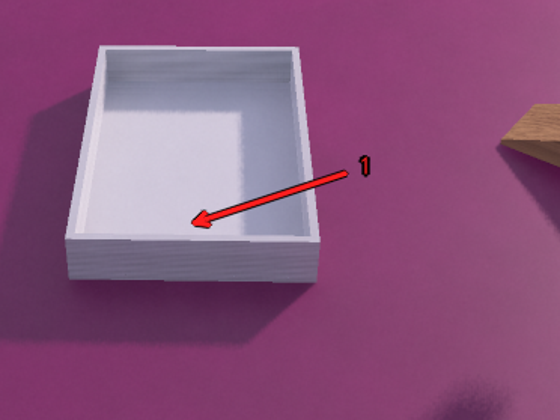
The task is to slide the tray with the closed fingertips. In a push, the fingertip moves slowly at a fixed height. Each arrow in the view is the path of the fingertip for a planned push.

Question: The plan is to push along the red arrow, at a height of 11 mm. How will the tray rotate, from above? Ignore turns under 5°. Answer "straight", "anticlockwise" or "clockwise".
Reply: clockwise
